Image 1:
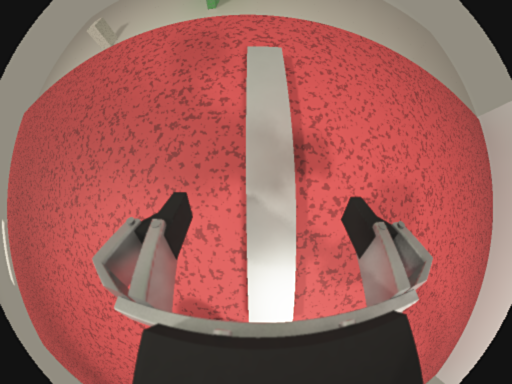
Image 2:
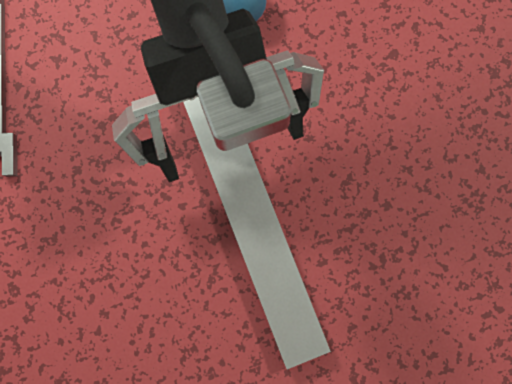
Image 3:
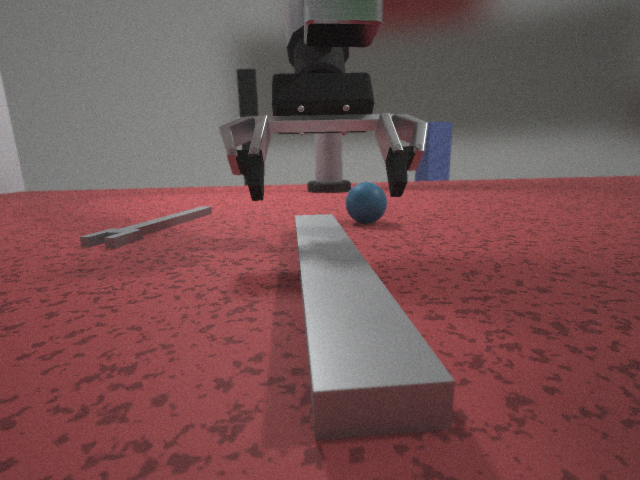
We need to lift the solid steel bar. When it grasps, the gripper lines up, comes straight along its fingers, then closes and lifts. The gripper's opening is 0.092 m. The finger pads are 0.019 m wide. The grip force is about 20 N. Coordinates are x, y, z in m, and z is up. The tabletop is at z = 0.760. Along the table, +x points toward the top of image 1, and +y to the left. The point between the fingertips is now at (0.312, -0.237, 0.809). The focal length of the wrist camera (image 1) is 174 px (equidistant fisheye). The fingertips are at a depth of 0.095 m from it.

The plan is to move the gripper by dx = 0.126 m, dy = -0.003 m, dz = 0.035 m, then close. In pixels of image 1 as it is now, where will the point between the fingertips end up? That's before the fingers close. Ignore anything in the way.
(273, 12)

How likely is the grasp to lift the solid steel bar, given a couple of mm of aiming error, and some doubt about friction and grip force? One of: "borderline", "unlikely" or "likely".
unlikely
